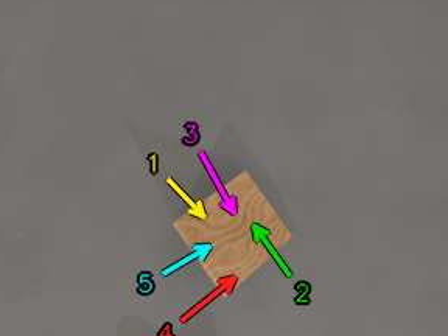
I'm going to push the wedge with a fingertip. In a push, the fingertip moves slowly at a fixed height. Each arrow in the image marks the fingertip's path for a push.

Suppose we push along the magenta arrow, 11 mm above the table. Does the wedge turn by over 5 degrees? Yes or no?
Yes

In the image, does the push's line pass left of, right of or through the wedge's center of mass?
Right of it
